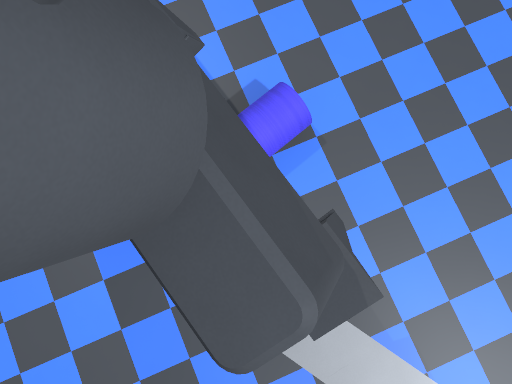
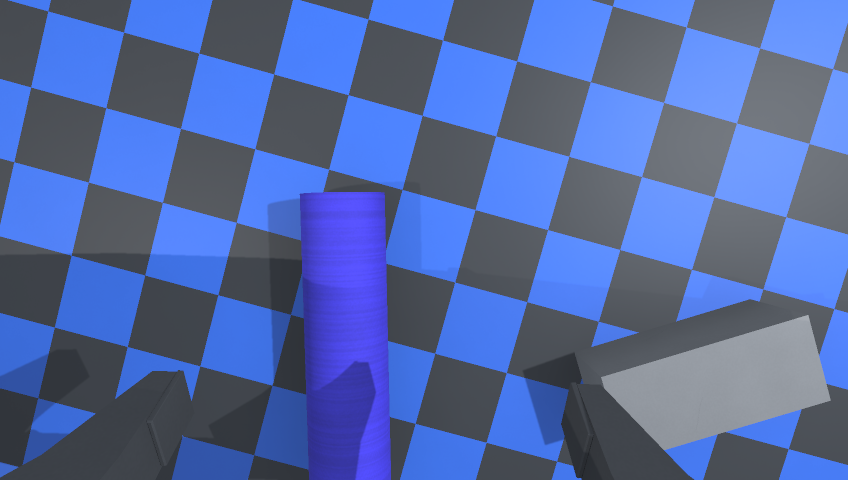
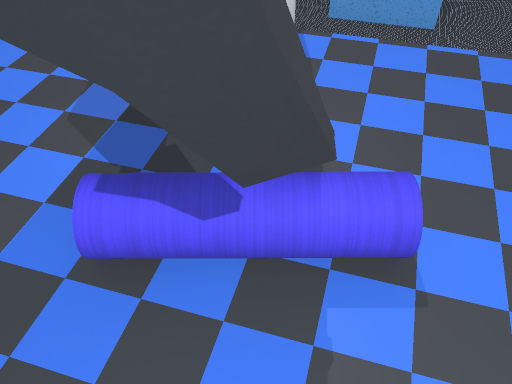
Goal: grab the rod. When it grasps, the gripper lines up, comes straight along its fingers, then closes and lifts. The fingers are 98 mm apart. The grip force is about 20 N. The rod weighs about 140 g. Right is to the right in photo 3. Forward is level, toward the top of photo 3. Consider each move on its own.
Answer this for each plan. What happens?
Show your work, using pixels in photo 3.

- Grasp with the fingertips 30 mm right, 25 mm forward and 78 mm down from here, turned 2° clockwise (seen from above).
Open fingertips: (359, 281) and (344, 110)
Their height above the table: 38 mm
Way in: clear.
The fingers overlap it by 3 mm from their tips.
They meet a corner or a slope.
That's too steep for friction to hold.
Answer: It slips out of the fingers as they lift.

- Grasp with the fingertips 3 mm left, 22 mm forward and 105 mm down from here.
Open fingertips: (264, 329) and (271, 156)
Their height above the table: 10 mm
Way in: clear.
The fingers overlap it by 33 mm from their tips.
Width at the pads: 37 mm
Once gripped, the pads press on it head-on.
Weight: about 140 g
Center of mass: (248, 215)
The pads can hold that.
Answer: It's held firmly, and lifts cleanly.
